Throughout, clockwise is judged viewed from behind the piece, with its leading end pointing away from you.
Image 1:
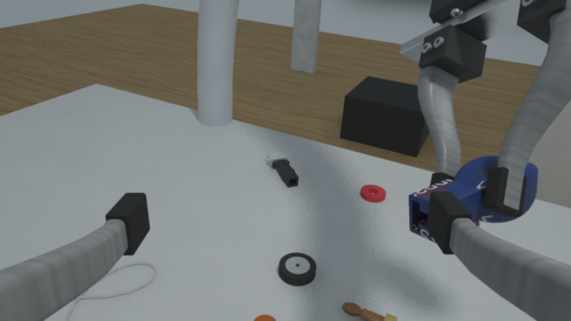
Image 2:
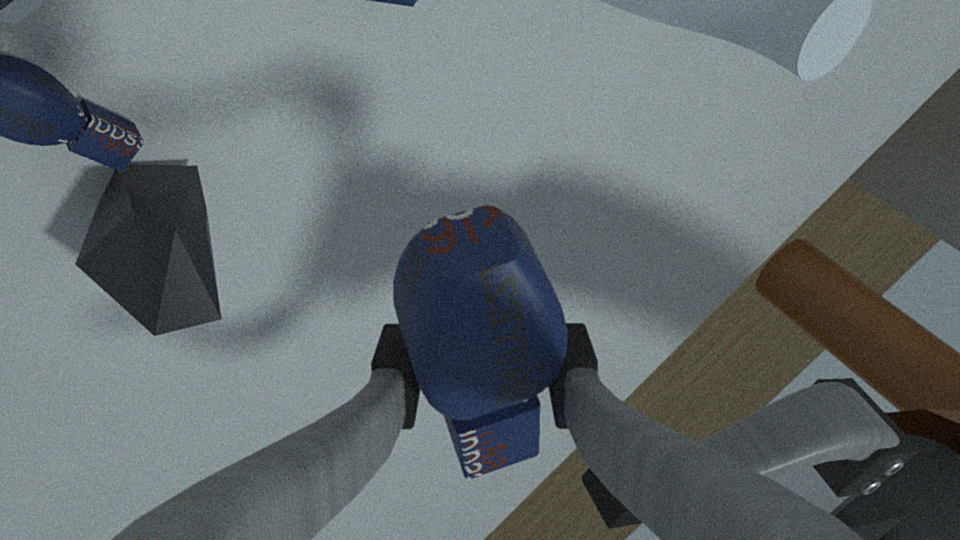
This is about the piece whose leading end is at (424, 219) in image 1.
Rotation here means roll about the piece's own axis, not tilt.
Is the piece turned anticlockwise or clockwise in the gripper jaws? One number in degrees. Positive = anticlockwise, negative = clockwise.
19
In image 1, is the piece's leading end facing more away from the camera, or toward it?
toward
